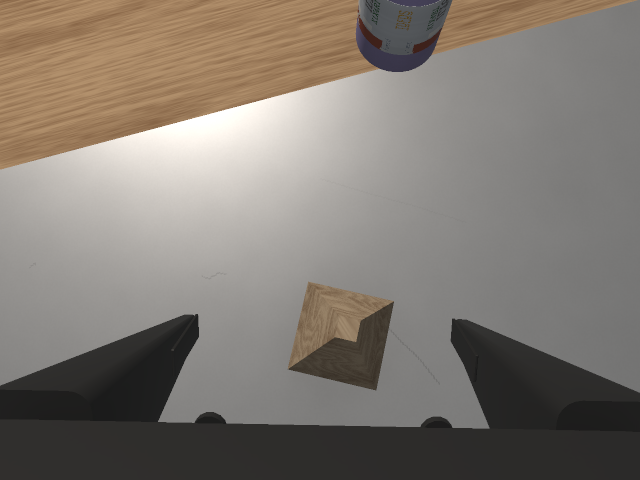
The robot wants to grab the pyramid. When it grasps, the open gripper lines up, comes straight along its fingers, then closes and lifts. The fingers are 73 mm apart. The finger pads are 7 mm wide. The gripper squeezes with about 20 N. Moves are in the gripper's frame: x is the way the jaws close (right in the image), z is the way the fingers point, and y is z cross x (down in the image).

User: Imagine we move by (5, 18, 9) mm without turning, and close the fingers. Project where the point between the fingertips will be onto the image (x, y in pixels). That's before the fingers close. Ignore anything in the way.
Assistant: (339, 369)

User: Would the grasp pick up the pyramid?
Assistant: No

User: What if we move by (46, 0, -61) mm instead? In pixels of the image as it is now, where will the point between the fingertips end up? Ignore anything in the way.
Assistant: (583, 466)

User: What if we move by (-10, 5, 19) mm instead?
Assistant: (294, 318)

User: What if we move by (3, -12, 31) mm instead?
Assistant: (334, 260)
